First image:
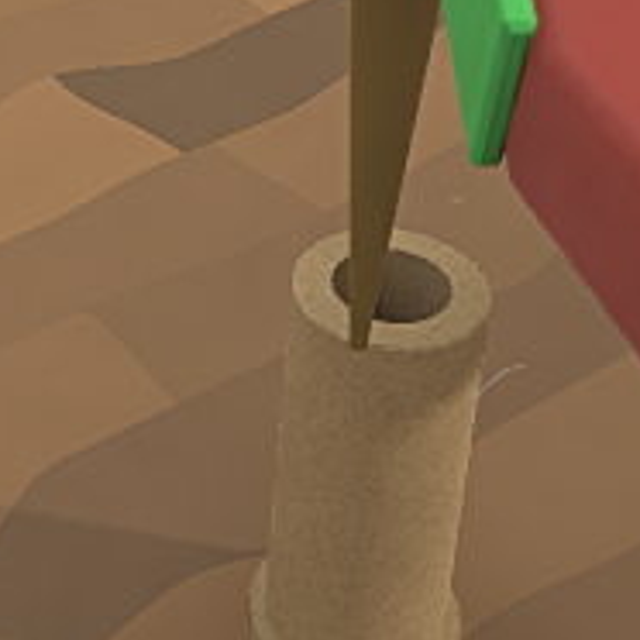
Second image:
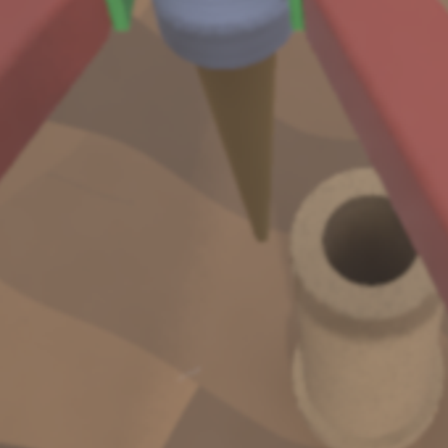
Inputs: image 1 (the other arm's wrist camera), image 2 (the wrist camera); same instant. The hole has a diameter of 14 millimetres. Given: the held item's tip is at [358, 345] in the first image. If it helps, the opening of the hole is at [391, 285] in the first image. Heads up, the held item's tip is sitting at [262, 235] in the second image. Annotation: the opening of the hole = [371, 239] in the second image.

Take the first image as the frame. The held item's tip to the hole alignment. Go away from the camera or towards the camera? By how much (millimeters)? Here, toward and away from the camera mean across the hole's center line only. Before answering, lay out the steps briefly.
The first image: leading end at [358, 345], hole at [391, 285]
The second image: leading end at [262, 235], hole at [371, 239]
Let g be the gap along the axis, d the offset away from the first image's camera, and s the offset to the right in the first image
s ≈ -3.0 mm
In the first image it looks -7.0 mm out along the axis: 0.8 g + 0.61 d = -7.0
In the second image it looks -15.2 mm across the axis (right is positive): 0.96 d + 0.27 s = -15.2
Solving: g = 2.7 mm, d = -15.0 mm
Answer: 15.0 mm away
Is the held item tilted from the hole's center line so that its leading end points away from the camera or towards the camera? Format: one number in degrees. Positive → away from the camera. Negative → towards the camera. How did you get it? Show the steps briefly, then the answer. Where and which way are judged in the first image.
Leading end at [358, 345]
30 mm back along its center line: [382, 117]
If it were straight, that would be at [382, 117]
The difference has a component of 0.0 px away from the camera
At about 5.31 px/mm, that's 0.0 / 5.31 = 0.0 mm
Its tail end leans asin(0.0 / 30) = 0° that way
Answer: 0
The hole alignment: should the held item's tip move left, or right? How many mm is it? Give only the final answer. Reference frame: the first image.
3.0 mm right
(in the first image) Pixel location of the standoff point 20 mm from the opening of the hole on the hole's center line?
[408, 142]
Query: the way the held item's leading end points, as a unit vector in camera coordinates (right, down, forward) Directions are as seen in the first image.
[-0.01, 0.87, 0.50]
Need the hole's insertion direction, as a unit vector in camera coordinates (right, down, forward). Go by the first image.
[-0.01, 0.87, 0.50]
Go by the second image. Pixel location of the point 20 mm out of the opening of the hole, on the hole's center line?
[372, 169]
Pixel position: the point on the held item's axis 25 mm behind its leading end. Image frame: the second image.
[248, 143]
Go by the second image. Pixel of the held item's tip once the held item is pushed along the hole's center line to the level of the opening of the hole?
[263, 244]
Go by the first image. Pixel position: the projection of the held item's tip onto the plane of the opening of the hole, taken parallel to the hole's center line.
[356, 364]
